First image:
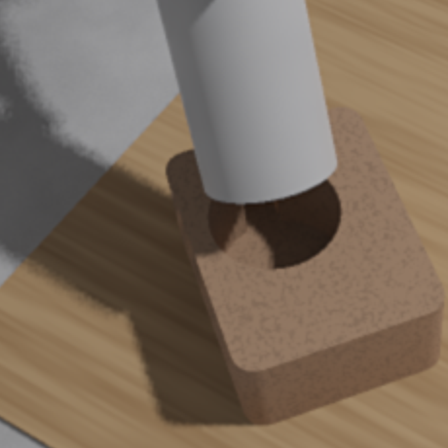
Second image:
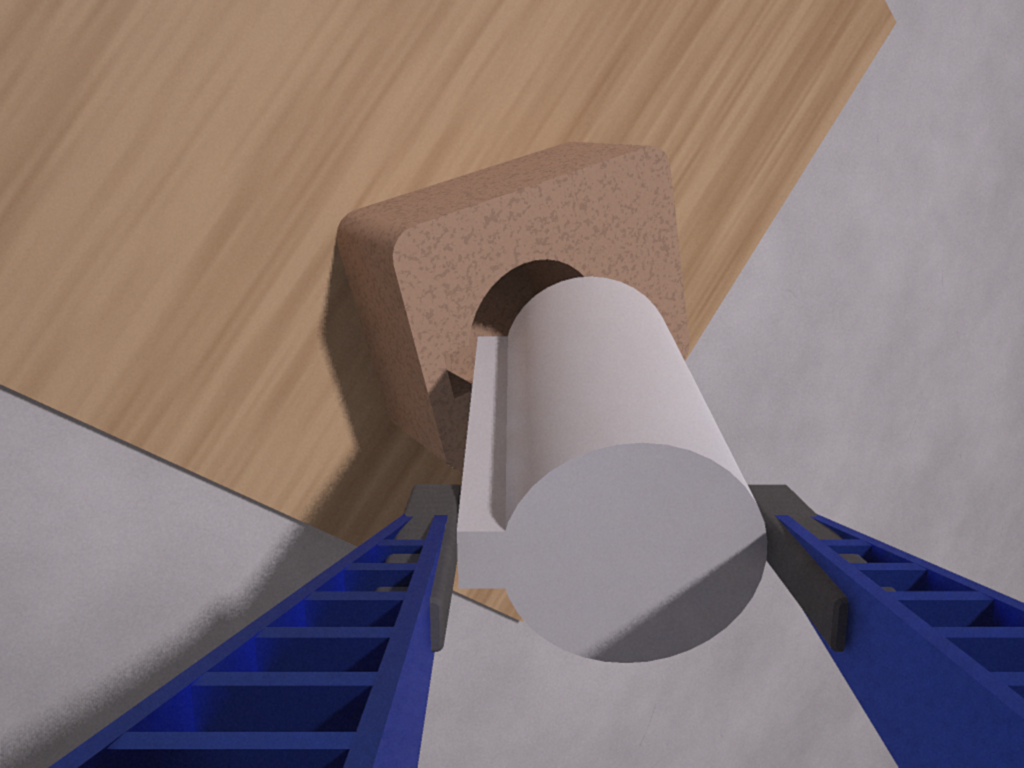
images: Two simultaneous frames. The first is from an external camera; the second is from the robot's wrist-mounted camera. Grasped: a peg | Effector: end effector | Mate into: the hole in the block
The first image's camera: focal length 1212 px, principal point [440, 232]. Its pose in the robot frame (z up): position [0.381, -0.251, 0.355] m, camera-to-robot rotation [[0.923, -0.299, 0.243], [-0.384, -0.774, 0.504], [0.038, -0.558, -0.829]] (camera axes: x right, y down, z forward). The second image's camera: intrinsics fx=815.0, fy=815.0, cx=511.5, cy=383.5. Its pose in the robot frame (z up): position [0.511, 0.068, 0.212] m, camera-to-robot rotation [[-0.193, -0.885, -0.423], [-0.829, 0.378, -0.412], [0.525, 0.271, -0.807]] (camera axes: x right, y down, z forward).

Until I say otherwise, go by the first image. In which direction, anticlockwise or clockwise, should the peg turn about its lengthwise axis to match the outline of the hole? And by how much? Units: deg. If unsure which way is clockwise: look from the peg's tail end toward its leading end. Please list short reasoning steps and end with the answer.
Across its leading end, its midline runs from [204, 187] to [336, 161]
Matched to the hole, that would run from [205, 192] to [333, 156]
So it's rolled about 12° clockwise
=> Anticlockwise, 12°
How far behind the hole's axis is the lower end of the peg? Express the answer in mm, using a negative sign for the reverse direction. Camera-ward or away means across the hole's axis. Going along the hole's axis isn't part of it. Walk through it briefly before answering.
The first image: leading end at [270, 174], hole at [275, 213]
The second image: leading end at [587, 356], hole at [538, 338]
Let g be the gap along the axis, d the offset away from the first image's camera, and s the offset to the right in the first image
s ≈ 0.3 mm
In the first image it looks 11.9 mm out along the axis: 0.58 g + 0.82 d = 11.9
In the second image it looks 12.9 mm out along the axis: 0.6 g - 0.71 d - 0.37 s = 12.9
Solving: g = 21.2 mm, d = -0.4 mm
=> -0.4
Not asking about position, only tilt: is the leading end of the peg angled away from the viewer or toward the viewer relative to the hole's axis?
Toward
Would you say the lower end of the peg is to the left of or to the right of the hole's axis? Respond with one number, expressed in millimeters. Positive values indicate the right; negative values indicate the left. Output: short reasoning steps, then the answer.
Leading end at [270, 174], hole at [275, 213]
Gap along the axis ≈ 21.3 mm
Pushed straight in, it lands at [276, 214]
Its miss has a component of 0.9 px to the right
Scale that way ≈ 3.17 px/mm
Offset = 0.9 / 3.17 = 0.3 mm
=> +0.3
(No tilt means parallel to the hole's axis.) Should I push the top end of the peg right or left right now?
Right
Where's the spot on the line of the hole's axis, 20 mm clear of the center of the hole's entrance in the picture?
[270, 175]
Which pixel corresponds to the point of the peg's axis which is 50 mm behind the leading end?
[234, 14]
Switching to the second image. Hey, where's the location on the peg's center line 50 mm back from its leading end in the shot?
[609, 456]
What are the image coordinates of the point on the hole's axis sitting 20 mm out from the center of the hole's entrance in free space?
[582, 356]
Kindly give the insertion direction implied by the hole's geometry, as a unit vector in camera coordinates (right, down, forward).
[-0.52, -0.27, 0.81]
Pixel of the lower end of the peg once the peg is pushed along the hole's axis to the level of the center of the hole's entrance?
[539, 337]
